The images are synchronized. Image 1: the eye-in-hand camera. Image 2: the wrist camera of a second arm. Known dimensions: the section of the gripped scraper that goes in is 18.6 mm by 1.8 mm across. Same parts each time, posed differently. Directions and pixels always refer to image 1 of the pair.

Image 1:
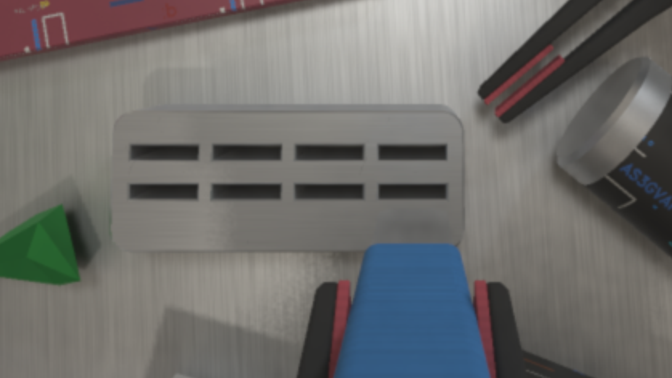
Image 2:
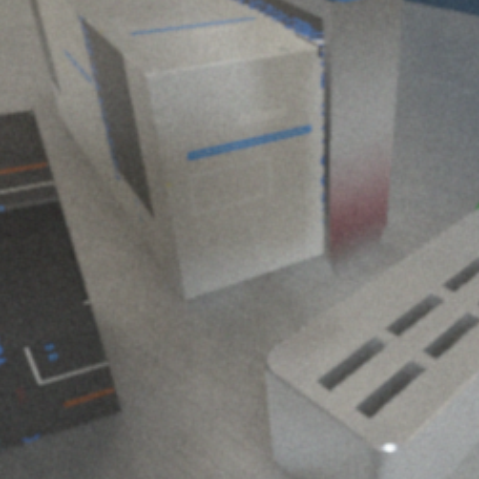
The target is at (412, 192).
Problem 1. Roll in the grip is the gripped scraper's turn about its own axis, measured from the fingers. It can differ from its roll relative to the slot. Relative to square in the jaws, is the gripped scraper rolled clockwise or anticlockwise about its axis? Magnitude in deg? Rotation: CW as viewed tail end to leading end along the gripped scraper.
0°
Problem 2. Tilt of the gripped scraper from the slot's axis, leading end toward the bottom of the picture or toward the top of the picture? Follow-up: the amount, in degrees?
0°
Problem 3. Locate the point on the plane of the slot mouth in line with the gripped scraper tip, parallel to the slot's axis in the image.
(412, 192)

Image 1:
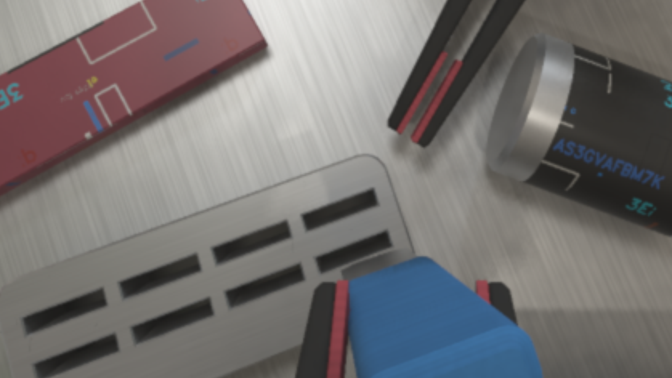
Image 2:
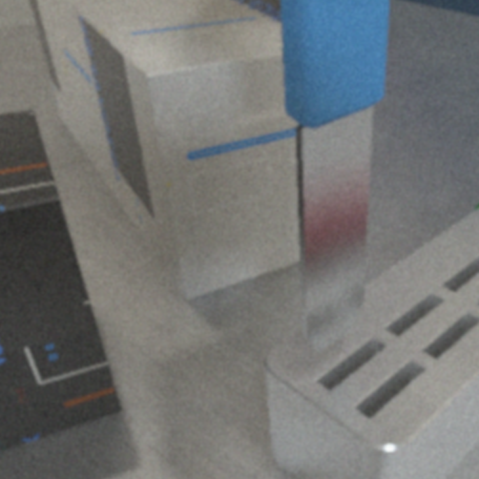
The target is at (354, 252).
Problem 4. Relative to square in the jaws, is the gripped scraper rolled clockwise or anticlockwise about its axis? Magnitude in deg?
18° anticlockwise
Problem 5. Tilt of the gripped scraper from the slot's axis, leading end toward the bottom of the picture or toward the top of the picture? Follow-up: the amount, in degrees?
0°
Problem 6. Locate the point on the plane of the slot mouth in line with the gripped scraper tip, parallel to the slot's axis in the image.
(371, 255)

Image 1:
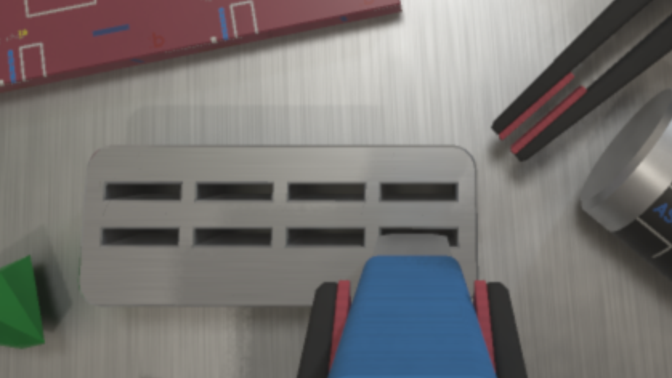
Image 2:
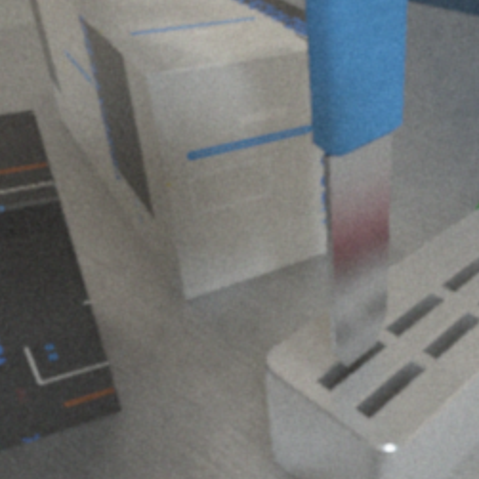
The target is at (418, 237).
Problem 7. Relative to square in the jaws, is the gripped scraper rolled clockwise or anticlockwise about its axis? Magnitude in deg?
0°
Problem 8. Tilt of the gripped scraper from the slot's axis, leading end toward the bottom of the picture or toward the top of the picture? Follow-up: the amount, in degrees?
2° up
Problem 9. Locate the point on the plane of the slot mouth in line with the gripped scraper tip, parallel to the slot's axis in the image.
(412, 234)

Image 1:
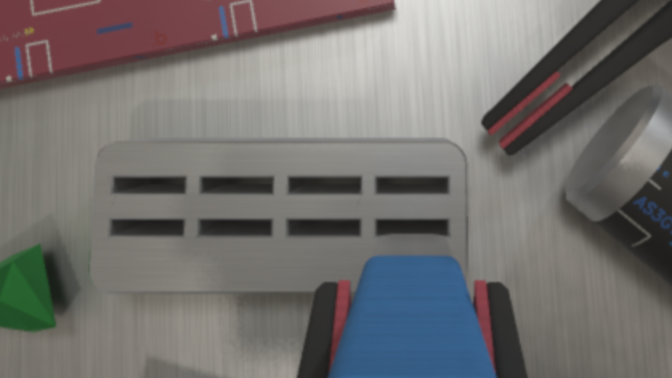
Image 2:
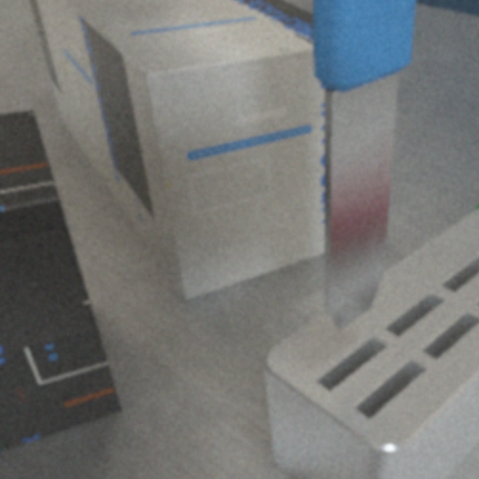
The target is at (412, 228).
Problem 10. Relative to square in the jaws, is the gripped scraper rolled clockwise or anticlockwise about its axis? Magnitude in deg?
0°
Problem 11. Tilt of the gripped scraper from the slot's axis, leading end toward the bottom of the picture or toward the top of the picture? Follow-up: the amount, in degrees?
0°
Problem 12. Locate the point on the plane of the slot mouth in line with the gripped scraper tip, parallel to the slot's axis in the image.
(412, 228)

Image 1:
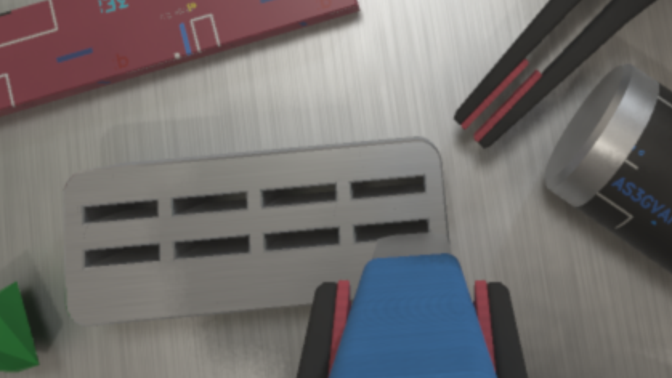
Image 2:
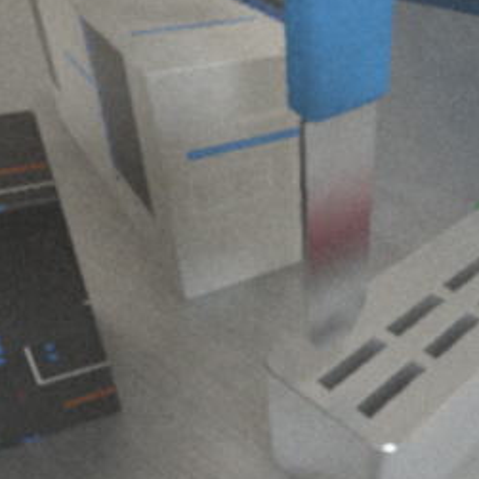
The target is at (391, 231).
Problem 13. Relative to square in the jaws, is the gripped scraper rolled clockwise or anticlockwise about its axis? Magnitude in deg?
4° anticlockwise
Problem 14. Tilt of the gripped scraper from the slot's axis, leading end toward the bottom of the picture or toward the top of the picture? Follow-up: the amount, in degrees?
0°
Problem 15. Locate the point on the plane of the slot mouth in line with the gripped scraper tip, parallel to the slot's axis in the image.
(412, 230)
